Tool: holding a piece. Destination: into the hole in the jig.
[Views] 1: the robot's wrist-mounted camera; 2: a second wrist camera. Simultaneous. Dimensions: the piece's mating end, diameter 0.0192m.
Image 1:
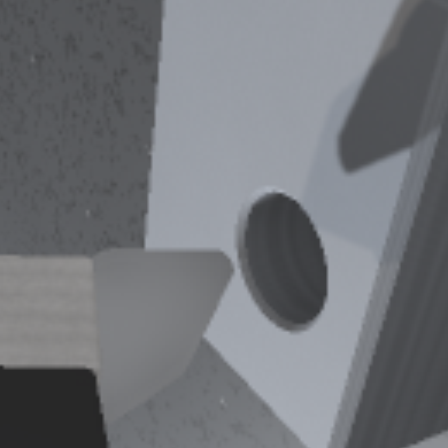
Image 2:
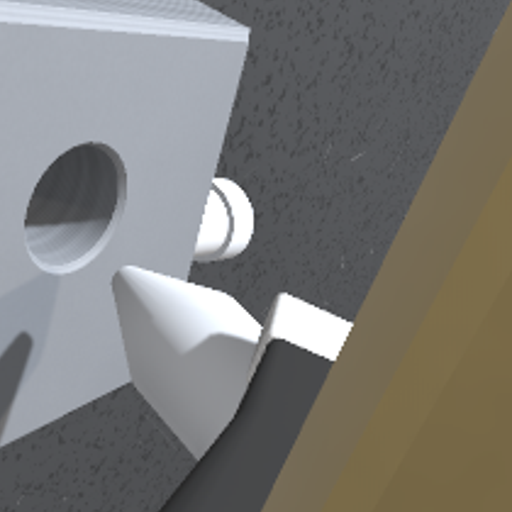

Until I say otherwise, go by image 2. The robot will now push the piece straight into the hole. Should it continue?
No. Tilt the piece's back end 11.2° toward the top of the picture and 14.1° to the far side, pivoting on its tip. Shift the piece 5 mm toward the top of the picture and 1 mm to the near side. Then slide it straight in.
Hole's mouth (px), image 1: [279, 260]
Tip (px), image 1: [219, 266]
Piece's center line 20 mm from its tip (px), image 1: [120, 326]
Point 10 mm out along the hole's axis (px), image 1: [220, 279]
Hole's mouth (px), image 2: [79, 211]
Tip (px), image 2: [125, 279]
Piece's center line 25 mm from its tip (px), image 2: [218, 379]
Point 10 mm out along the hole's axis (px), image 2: [129, 241]
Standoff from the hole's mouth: 12 mm
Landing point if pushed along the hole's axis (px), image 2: [64, 240]
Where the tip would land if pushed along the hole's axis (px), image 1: [293, 242]
